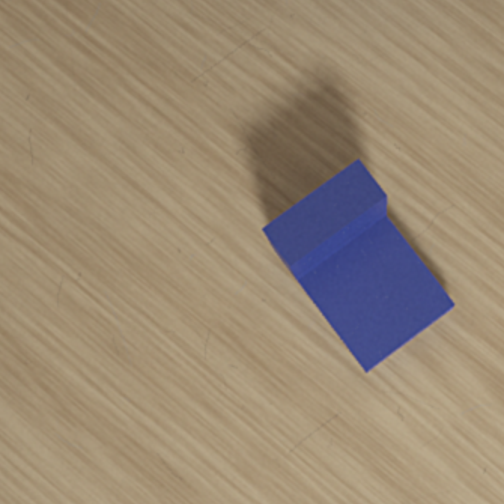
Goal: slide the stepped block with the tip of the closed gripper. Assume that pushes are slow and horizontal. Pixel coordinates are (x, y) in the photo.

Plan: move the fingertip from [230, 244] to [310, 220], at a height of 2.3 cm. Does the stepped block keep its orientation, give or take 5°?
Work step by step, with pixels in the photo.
In the photo, it goes mostly right.
The center of mass is at [348, 255].
The push's line passes above the center of mass.
Pushing right, above the center of mass, turns it clockwise.
Answer: No
